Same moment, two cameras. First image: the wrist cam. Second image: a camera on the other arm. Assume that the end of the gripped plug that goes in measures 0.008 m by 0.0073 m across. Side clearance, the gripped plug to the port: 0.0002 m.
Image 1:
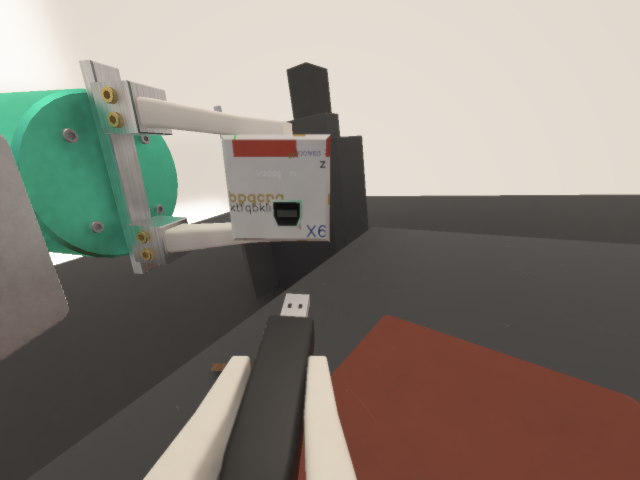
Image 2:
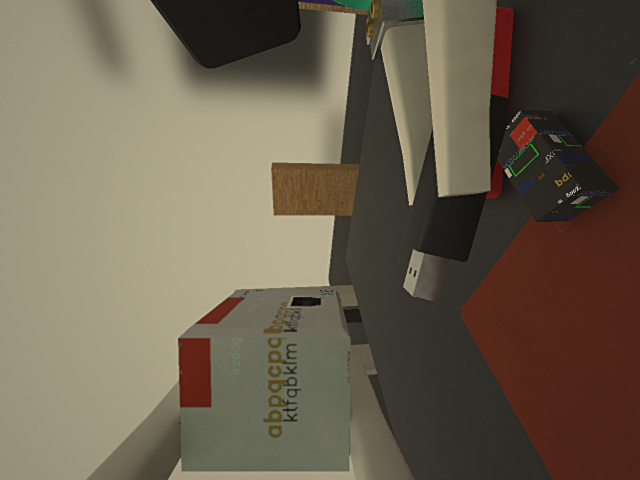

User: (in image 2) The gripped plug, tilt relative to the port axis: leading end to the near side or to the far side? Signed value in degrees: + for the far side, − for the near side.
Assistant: +1
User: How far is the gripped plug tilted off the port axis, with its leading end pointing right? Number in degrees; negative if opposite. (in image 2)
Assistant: -13
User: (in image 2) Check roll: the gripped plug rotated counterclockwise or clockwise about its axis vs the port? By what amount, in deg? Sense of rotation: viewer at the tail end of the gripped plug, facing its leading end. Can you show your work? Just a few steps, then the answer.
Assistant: Across its leading end, its midline runs from (407, 291) to (433, 297)
Matched to the port, that would run from (407, 291) to (433, 297)
So it's rolled about 0°
Answer: 0°
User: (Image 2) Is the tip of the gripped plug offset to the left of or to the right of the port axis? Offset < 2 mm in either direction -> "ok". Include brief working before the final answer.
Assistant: Leading end at (420, 294), port at (306, 301)
Gap along the axis ≈ 1.1 mm
Pushed straight in, it lands at (420, 298)
Its miss has a component of 113.6 px right
Scale that way ≈ 3.75 px/mm
Offset = 113.6 / 3.75 = 30.3 mm
Answer: right
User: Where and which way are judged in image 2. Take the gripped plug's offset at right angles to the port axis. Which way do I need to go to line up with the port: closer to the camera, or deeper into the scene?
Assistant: Closer to the camera.
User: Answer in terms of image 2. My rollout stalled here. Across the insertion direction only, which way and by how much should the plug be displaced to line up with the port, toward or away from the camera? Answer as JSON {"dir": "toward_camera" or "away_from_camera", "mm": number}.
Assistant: {"dir": "toward_camera", "mm": 8.1}
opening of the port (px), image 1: (286, 214)
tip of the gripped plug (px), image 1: (298, 301)
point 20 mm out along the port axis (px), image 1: (274, 234)
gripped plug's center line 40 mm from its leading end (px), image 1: (269, 434)
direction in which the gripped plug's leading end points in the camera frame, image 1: [0.08, -0.52, 0.85]
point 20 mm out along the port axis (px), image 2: (306, 226)
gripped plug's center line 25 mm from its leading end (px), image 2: (444, 205)
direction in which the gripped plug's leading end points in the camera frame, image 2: [-0.22, 0.97, 0.10]
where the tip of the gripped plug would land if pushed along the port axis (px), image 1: (298, 299)
